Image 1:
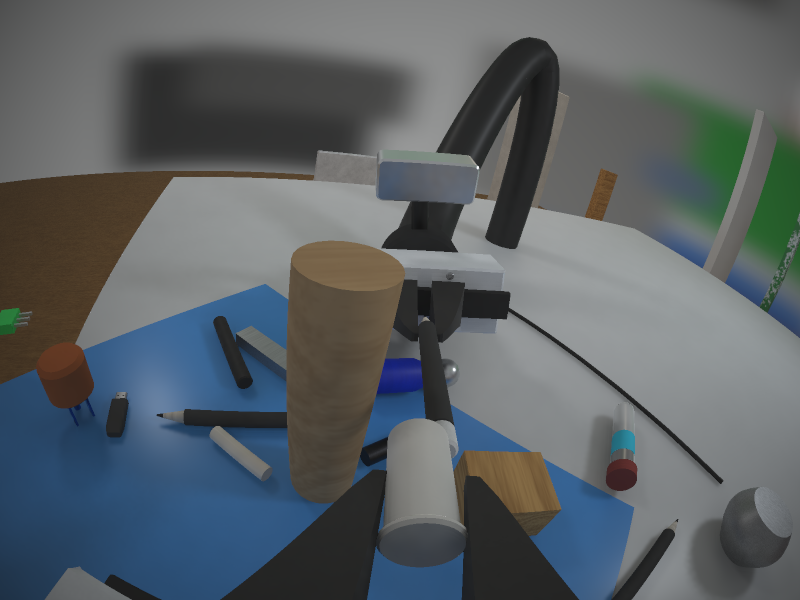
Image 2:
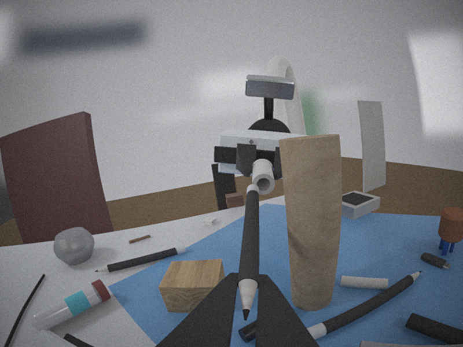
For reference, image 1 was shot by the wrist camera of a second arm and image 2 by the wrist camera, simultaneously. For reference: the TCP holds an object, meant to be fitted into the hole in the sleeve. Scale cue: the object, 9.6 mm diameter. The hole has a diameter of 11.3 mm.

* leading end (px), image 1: [443, 452]
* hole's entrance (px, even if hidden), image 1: [418, 441]
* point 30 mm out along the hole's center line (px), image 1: [415, 388]
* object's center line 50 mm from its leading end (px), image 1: [433, 373]
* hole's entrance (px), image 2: [263, 184]
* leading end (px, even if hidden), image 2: [253, 189]
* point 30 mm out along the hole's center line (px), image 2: [264, 201]
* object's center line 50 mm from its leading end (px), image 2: [251, 223]
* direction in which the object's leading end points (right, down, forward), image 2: [0.11, -0.35, 0.93]
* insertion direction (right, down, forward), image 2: [0.10, -0.34, 0.94]
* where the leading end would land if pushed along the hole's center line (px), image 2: [253, 189]
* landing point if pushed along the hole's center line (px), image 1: [443, 452]

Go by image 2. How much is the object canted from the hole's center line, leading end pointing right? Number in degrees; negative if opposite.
0

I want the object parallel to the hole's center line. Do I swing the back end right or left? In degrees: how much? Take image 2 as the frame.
0°

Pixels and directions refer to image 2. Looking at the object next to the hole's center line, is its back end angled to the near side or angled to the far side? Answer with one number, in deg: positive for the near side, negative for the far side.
-1

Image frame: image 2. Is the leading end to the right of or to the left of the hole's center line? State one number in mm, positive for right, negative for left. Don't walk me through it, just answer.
-9

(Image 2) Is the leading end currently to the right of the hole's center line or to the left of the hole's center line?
left

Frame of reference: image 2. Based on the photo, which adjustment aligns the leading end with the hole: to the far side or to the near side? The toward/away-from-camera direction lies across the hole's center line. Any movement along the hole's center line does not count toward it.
near side

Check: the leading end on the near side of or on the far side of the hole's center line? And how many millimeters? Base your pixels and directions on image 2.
far side, 4 mm

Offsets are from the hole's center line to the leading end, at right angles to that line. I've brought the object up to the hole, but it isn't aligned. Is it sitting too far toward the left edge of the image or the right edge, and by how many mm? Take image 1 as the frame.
The right edge, 8 mm

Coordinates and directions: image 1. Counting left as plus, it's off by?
-8 mm
